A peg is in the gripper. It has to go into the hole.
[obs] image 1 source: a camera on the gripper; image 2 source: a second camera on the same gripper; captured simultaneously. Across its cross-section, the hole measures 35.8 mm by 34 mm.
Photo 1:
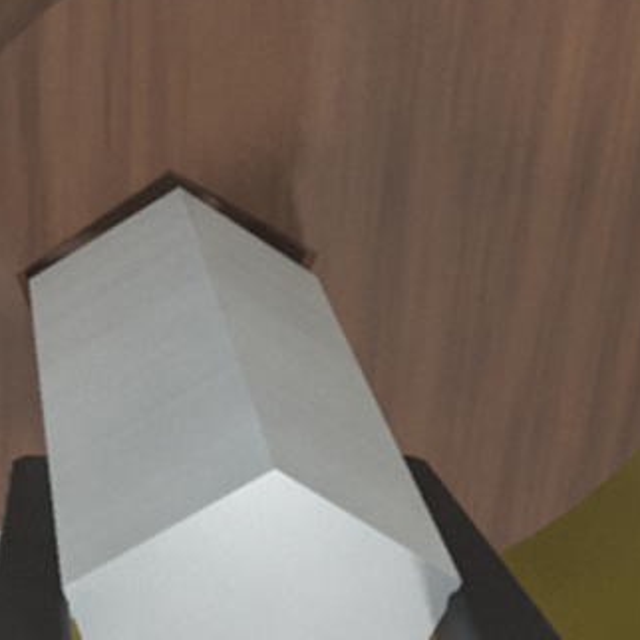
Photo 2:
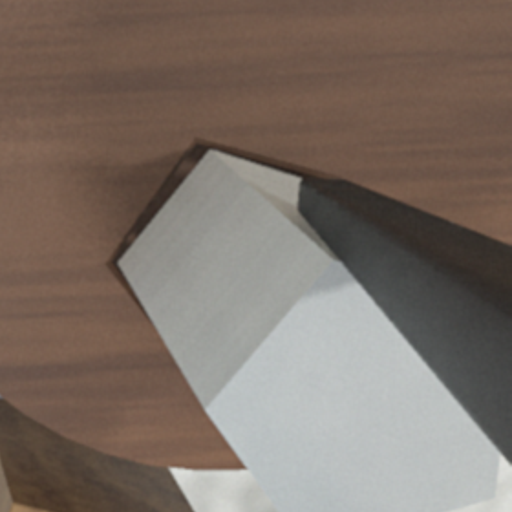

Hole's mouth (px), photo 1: [166, 304]
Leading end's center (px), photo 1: [170, 318]
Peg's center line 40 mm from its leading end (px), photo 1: [245, 589]
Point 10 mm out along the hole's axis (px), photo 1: [184, 359]
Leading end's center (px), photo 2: [241, 262]
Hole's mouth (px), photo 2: [235, 257]
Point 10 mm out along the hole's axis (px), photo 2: [259, 279]
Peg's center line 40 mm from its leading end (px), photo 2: [353, 389]
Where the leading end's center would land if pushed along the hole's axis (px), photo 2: [235, 257]
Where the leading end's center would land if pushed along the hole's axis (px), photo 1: [166, 304]

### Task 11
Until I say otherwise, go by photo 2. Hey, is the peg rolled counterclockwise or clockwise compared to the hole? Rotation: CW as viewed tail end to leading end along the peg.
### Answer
Clockwise

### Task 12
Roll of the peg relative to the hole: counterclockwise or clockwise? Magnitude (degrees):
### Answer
Clockwise, 2°

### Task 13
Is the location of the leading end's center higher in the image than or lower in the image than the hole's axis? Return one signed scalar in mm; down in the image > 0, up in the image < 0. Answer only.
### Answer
0.0

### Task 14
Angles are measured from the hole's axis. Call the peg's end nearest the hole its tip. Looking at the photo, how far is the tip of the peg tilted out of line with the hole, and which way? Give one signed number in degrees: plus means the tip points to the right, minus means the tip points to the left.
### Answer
2°

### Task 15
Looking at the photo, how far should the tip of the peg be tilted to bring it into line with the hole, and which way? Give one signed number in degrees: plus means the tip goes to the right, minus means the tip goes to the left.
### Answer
-2°

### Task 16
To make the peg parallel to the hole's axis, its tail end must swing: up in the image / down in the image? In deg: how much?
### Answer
Up, 2°

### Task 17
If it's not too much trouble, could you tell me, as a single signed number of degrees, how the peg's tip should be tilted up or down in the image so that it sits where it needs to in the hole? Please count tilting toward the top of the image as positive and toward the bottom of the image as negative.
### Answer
-2°
